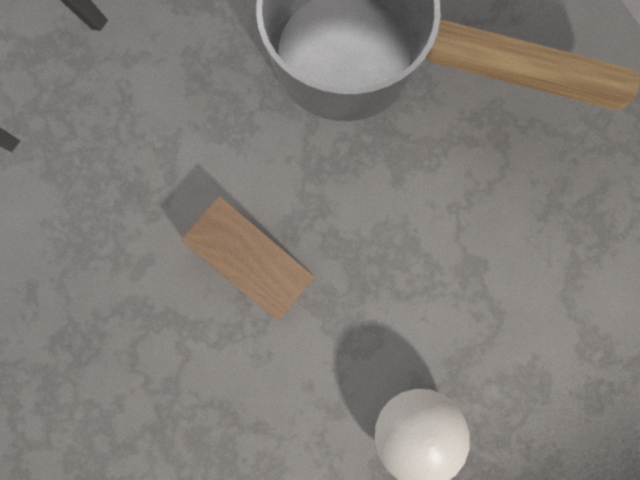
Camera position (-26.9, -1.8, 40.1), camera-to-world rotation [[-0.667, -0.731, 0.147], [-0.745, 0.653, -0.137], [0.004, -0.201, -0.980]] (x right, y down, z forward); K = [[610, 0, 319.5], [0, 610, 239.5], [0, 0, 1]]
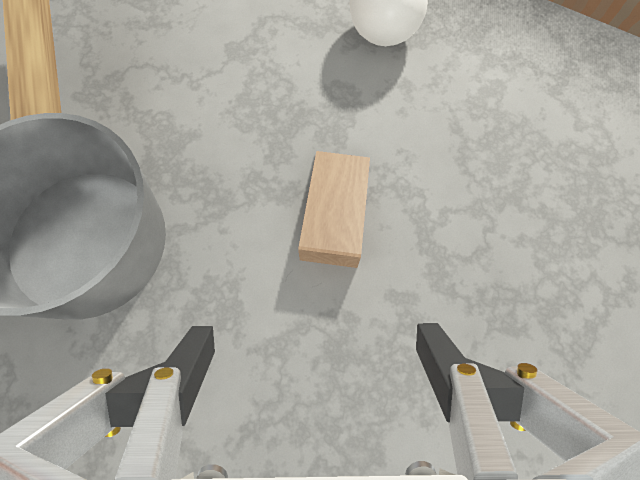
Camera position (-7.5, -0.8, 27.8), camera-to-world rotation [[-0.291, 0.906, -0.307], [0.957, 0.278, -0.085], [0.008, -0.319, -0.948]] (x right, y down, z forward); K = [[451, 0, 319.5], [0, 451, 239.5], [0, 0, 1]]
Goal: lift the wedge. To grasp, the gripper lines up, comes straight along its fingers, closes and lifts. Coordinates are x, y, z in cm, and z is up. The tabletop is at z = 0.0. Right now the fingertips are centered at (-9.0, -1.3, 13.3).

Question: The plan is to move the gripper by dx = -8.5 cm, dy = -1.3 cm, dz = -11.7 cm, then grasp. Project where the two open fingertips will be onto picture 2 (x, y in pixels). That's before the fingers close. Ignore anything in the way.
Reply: (283, 221) and (386, 220)

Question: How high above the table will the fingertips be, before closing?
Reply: 1.6 cm

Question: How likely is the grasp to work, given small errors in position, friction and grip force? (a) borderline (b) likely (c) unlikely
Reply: b

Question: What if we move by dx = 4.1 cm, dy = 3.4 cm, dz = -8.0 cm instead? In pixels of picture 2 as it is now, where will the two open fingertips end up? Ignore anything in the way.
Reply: (288, 470) and (431, 468)

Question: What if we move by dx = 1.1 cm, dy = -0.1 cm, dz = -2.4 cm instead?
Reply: (214, 375) and (392, 373)

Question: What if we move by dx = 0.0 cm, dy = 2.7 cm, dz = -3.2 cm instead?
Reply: (299, 370) and (468, 367)

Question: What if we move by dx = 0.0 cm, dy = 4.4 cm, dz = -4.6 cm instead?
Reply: (340, 384) and (498, 382)

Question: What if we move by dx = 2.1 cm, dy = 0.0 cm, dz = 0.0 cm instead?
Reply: (188, 408) and (400, 405)

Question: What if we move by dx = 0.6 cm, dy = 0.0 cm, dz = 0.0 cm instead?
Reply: (207, 357) and (412, 354)

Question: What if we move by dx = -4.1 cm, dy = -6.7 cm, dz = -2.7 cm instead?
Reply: (110, 202) and (266, 200)

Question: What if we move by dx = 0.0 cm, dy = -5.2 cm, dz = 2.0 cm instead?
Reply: (27, 277) and (254, 274)
